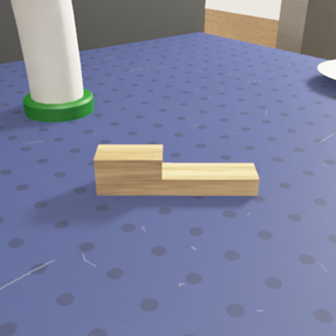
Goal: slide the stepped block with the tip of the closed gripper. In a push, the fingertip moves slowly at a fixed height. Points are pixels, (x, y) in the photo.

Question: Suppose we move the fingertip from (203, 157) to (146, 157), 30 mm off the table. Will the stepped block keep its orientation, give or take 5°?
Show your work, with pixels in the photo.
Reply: In the photo, it goes mostly left.
The center of mass is at (162, 173). Projected to the push's height, it's at (162, 157).
The push's line passes through the center of mass.
Pushing left, through the center of mass, slides it with almost no turn.
Answer: Yes
